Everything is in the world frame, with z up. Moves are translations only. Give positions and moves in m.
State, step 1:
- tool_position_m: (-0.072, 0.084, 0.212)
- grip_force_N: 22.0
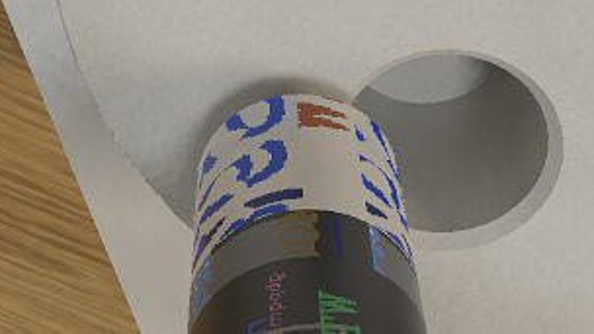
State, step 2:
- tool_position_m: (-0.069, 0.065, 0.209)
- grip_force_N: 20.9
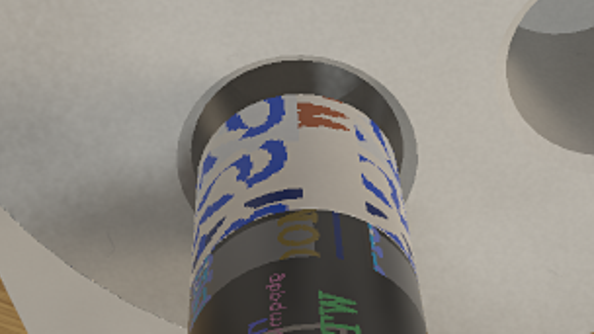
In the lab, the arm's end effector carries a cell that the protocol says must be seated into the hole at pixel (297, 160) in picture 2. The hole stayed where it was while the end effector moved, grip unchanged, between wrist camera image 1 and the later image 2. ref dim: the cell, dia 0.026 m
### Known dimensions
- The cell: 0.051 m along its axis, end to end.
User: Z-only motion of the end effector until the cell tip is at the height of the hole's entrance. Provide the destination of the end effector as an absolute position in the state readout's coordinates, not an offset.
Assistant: (-0.069, 0.065, 0.205)
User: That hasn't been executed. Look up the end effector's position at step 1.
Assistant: (-0.072, 0.084, 0.212)
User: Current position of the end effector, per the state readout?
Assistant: (-0.069, 0.065, 0.209)
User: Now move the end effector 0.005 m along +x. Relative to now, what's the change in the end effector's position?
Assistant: (0.005, 0.000, 0.000)
